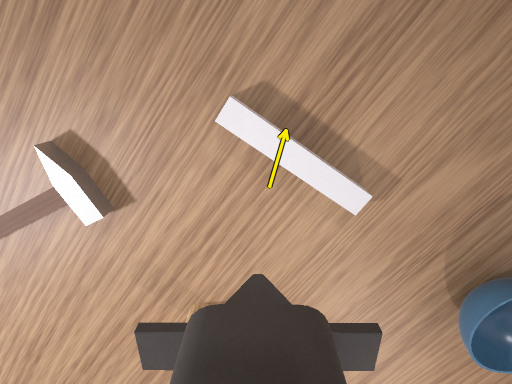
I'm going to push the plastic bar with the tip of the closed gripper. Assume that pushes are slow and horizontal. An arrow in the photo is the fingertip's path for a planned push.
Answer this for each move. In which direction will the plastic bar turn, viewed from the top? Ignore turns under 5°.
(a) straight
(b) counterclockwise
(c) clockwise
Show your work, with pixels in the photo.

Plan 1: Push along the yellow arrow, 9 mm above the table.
Center of mass: (296, 157)
Path: (269, 186) to (286, 130)
Looking along the push, its line passes 16 mm left of the center of mass.
Pushing on the left turns it clockwise.
Answer: c
